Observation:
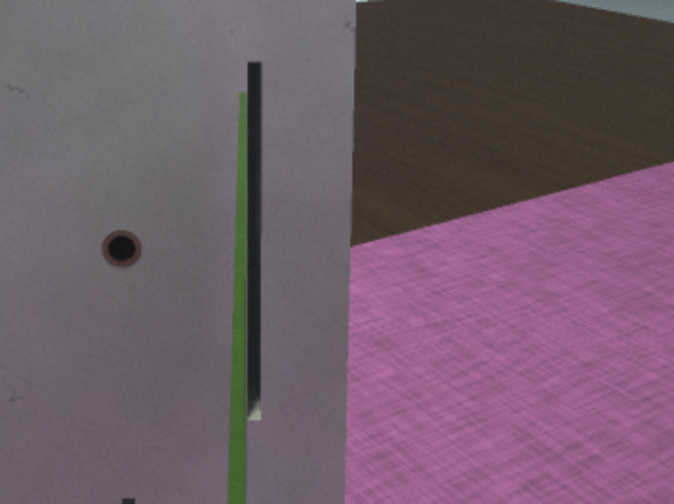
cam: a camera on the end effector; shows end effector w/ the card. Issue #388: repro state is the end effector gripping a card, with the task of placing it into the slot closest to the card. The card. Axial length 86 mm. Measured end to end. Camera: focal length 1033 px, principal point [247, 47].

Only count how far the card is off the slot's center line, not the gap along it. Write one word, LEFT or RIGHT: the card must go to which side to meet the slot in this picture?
RIGHT
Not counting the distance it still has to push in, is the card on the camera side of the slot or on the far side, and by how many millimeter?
On the far side, 1.9 mm.
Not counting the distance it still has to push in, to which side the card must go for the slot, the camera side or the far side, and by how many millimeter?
To the camera side, 1.9 mm.
